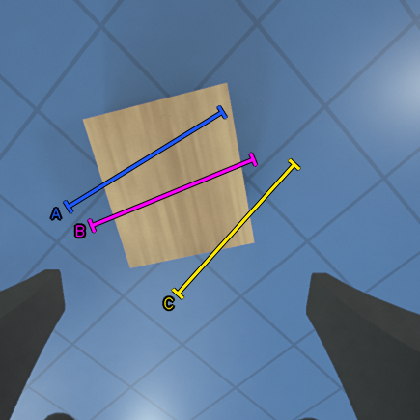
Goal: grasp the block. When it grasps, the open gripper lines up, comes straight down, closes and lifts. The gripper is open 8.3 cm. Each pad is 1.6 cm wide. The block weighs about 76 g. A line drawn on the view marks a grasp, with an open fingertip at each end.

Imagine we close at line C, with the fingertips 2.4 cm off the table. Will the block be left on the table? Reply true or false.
true
